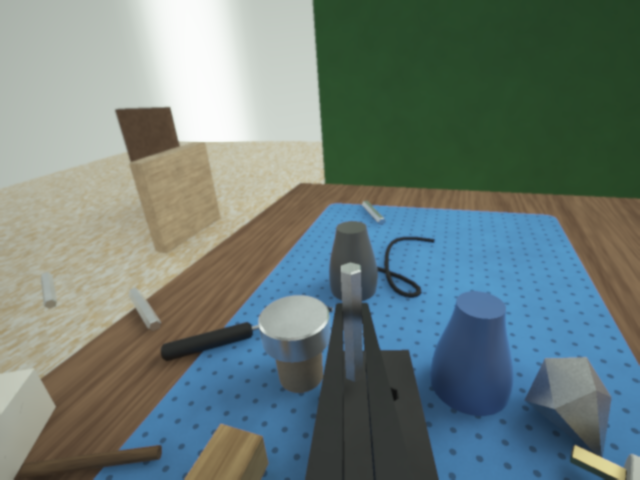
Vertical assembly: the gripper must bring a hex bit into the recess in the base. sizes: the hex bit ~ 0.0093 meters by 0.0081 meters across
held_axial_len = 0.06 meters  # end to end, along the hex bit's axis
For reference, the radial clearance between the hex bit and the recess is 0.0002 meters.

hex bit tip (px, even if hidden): (354, 375)
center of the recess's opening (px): (388, 394)
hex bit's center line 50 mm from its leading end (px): (351, 287)
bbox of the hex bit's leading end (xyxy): [347, 369, 362, 381]
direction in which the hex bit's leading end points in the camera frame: [0.07, 0.90, 0.44]
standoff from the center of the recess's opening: 6.9 mm
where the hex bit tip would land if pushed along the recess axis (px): (355, 385)
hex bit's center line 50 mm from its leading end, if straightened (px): (351, 287)
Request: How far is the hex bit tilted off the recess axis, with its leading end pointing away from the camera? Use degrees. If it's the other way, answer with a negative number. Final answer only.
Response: 0
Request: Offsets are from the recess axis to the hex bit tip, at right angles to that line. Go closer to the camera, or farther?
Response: Closer.
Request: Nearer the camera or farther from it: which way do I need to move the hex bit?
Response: Nearer the camera.
